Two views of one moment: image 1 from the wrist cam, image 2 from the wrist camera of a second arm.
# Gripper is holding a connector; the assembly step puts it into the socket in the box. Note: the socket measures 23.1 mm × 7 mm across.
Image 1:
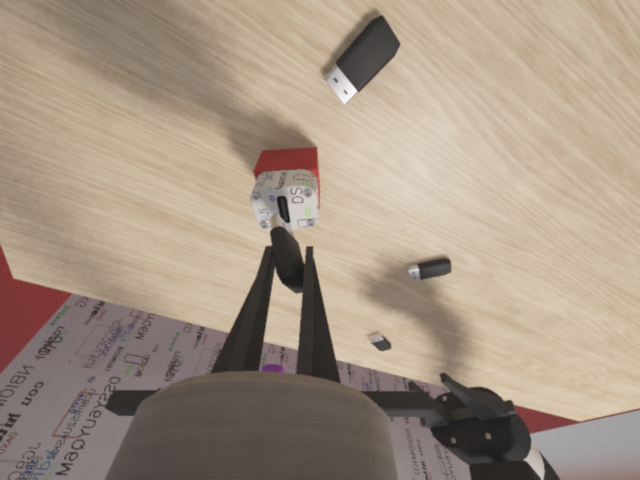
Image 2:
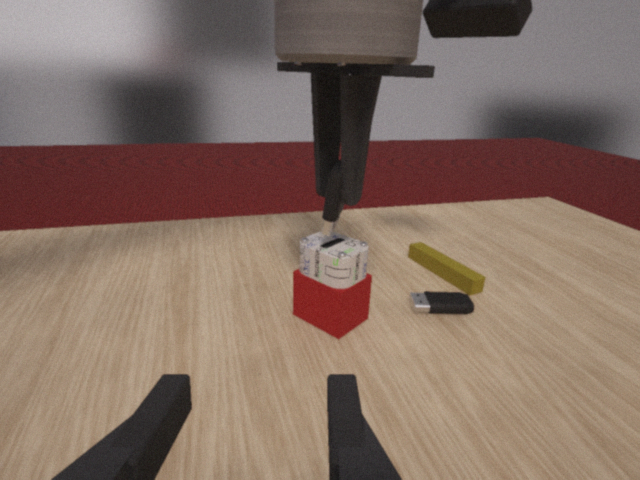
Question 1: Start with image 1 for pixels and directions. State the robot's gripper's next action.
Swing the connector's back end 15.4° to the left and 2.2° nearer to the camera, pivoting on its tip. Turn it 23.3° clockwise, as seen from its back end. Move the connector 0.7 mm to the left and 3.1 mm nearer to the camera. Then guide it straight in.

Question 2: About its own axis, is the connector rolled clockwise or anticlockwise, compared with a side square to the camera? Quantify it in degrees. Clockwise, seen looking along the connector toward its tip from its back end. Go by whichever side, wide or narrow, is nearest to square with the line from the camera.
anticlockwise, 23.7°

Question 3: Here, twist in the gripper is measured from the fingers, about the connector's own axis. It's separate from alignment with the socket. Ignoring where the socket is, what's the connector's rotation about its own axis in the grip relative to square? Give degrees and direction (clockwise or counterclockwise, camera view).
26.4° counterclockwise

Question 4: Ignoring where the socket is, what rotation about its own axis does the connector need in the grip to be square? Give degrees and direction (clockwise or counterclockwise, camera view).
26.4° clockwise
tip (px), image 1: [282, 225]
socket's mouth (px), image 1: [283, 210]
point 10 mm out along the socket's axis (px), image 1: [282, 218]
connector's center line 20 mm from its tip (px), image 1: [286, 247]
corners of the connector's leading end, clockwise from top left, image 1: [267, 217], [276, 212], [294, 232], [286, 237]
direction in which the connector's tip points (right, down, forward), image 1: [-0.24, -0.71, 0.66]
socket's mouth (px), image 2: [332, 242]
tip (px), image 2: [330, 226]
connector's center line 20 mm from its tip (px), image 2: [334, 203]
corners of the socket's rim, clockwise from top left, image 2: [318, 246], [338, 237], [346, 239], [326, 248]
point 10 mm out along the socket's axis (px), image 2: [333, 230]
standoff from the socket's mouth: 13.2 mm
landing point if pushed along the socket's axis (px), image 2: [329, 244]
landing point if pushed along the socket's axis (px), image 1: [284, 214]

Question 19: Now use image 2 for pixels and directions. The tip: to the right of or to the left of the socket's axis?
left

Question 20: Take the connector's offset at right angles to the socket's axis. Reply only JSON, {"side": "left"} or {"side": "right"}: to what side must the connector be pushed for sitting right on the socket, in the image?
{"side": "right"}
